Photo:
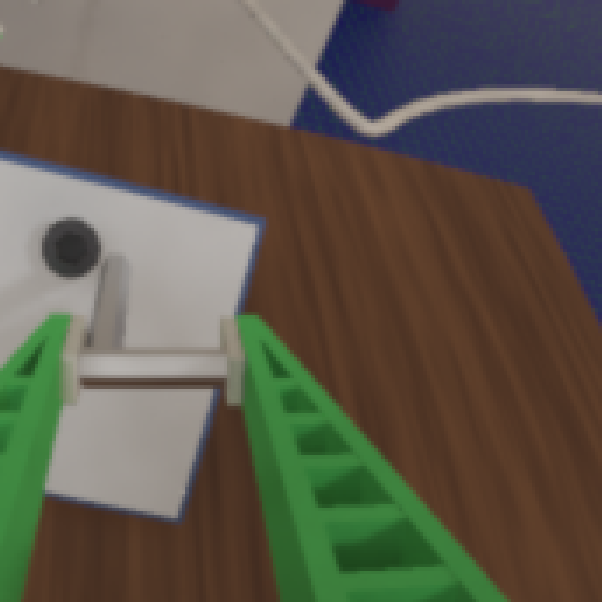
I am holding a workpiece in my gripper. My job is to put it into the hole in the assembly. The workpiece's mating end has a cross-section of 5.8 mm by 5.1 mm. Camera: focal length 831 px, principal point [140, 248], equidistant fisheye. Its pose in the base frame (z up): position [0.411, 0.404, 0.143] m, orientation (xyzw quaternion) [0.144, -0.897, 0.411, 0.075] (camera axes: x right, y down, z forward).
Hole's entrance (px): [71, 248]
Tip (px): [117, 265]
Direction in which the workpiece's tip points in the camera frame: [0.02, -0.27, 0.96]
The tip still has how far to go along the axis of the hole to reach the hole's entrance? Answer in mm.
Can't tell exactly when looking along the axis: probably 4 to 22 mm. A side view would settle it.
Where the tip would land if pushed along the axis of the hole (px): [114, 260]
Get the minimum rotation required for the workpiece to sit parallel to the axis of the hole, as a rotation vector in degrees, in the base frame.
[12, -1, 3]
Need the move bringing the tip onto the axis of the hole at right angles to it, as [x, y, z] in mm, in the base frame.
[9.4, 1.0, 0.2]
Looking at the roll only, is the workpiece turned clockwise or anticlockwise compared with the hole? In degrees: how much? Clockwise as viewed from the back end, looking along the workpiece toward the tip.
Can't tell exactly from this view: somewhere between 4° anticlockwise and 35° anticlockwise. A closer look or another angle would help.
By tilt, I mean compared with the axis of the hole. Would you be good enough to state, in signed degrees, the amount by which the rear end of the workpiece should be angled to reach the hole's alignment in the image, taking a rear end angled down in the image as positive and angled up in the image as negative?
-11°
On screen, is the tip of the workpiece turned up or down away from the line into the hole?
up
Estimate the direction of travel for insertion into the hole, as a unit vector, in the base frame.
[0.10, -0.79, -0.61]
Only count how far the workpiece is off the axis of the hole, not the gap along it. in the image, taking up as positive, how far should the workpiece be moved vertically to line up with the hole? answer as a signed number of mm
+3 mm
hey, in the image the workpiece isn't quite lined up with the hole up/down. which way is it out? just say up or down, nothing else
down
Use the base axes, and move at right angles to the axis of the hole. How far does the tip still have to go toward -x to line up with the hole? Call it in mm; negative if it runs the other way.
-9
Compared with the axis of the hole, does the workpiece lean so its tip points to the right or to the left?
Right
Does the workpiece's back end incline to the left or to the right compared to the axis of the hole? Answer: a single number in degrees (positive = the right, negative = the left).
-6
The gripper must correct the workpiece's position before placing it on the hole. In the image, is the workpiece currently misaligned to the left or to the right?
To the right
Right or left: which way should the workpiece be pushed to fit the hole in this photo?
It should be pushed to the left.
